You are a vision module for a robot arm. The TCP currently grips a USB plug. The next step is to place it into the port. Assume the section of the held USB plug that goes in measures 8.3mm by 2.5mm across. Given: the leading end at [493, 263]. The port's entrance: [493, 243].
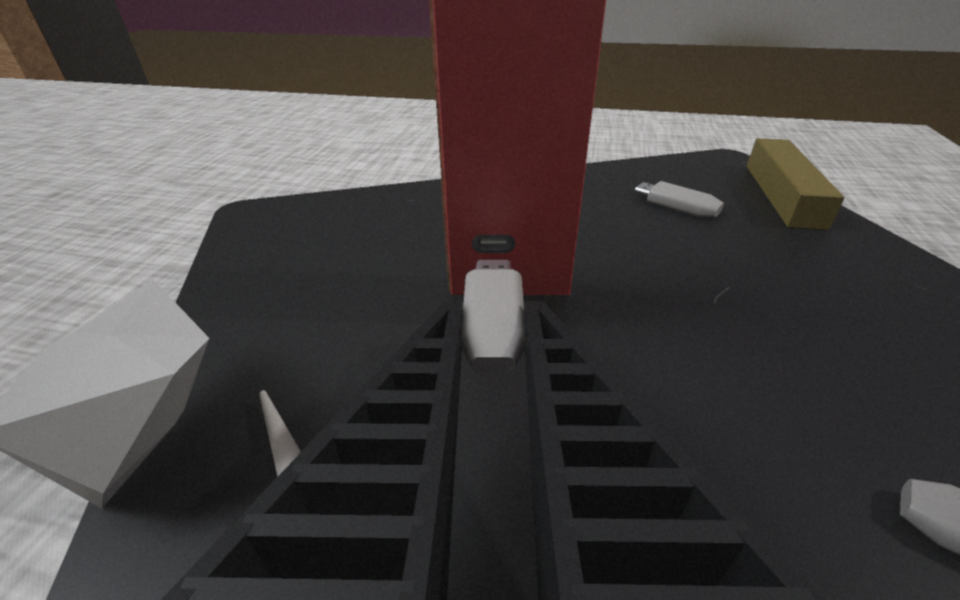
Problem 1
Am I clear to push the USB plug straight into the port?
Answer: Yes. It's lined up and straight, so guide it straight in.
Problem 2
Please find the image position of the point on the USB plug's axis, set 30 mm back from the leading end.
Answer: [493, 347]
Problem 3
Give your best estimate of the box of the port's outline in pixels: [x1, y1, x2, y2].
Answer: [476, 238, 510, 249]
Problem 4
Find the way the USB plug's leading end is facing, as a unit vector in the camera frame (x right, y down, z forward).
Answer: [0.02, -0.61, 0.79]
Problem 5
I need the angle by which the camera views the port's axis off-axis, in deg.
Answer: 31°
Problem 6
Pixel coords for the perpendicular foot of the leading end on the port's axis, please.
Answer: [493, 263]
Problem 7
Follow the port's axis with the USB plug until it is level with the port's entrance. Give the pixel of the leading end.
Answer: [493, 244]
